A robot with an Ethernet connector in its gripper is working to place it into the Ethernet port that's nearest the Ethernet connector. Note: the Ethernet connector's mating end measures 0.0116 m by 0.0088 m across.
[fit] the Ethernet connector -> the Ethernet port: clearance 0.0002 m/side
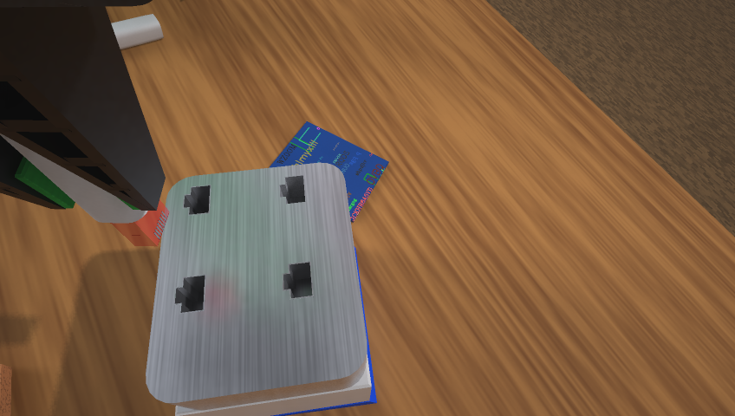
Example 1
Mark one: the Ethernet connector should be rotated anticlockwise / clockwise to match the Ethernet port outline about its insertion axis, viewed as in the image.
anticlockwise
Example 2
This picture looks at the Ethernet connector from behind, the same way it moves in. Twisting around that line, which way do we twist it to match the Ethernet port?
Counterclockwise.
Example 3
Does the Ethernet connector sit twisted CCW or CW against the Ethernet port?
It sits twisted 10° CW.
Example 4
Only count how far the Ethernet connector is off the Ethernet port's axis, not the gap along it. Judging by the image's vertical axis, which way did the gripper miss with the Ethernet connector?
Up
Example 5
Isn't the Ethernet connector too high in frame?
Yes
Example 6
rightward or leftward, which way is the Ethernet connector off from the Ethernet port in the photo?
leftward
